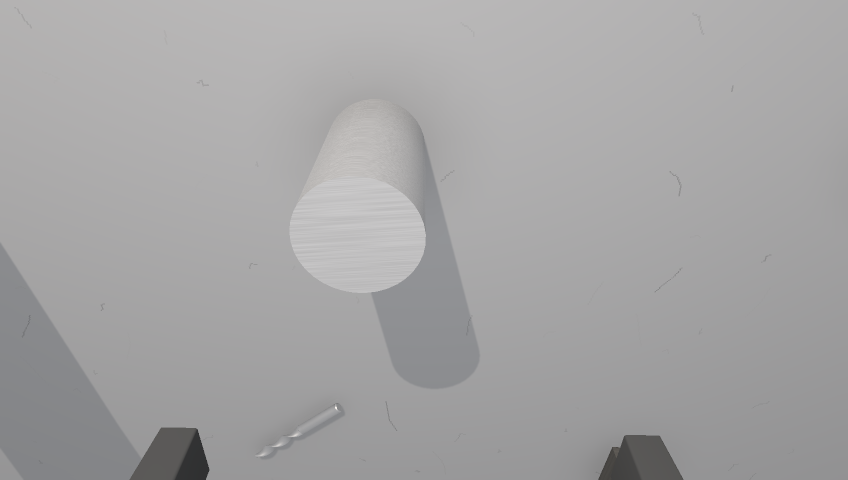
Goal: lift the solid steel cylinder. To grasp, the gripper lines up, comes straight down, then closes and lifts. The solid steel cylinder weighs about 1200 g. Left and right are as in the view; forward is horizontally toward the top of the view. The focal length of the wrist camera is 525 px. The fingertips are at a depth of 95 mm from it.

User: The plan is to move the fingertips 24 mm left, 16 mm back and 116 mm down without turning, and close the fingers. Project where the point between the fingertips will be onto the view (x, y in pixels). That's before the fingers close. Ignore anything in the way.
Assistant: (355, 219)

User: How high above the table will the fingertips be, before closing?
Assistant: 66 mm

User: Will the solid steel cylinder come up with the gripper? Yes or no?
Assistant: Yes

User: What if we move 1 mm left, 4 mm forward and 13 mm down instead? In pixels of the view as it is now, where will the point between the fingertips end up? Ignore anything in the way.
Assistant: (409, 385)

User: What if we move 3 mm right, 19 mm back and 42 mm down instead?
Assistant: (427, 364)

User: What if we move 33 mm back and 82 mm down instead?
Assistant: (417, 310)

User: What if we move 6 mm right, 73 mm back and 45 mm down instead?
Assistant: (434, 478)
